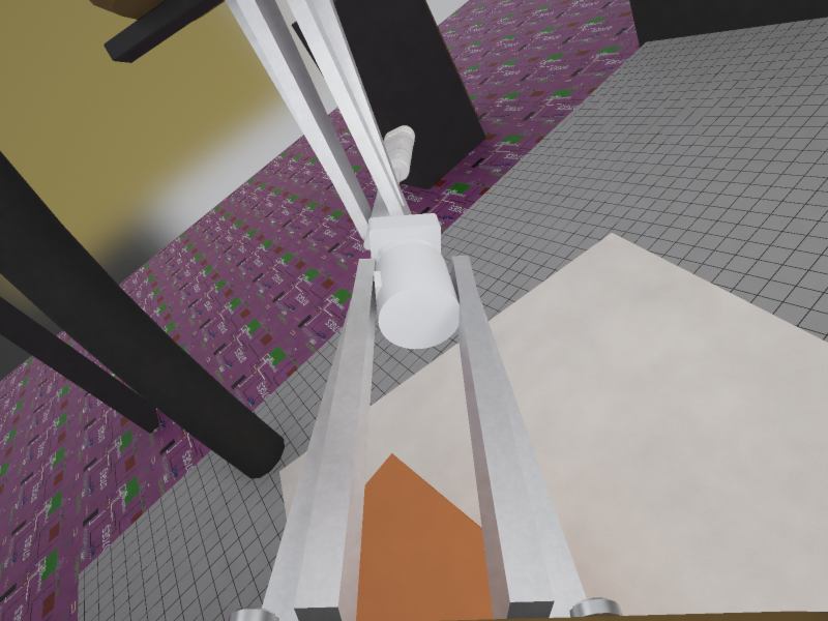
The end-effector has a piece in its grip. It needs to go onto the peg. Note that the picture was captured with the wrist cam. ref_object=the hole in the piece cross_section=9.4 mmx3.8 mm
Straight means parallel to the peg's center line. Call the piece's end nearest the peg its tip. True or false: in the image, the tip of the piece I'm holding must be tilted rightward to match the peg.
True

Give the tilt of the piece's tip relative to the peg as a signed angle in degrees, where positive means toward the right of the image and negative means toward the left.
-9°

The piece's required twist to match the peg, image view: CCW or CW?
CCW

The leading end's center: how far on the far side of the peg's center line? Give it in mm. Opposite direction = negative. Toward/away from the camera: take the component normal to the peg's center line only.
-7.0

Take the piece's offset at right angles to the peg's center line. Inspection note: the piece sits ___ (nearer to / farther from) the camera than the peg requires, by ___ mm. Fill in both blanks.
Nearer to, 7.0 mm

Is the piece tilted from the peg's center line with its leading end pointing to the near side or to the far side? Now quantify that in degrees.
far side, 5 deg

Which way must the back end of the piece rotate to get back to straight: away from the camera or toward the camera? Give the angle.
Away from the camera, 5°
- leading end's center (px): (403, 237)
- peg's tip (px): (376, 242)
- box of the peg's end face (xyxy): [363, 234, 388, 249]
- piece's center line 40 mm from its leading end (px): (419, 313)
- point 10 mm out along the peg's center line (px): (372, 259)
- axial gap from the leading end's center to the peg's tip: 5.7 mm
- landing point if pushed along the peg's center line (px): (404, 228)
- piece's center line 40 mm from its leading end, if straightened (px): (391, 320)
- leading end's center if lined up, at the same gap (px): (374, 251)
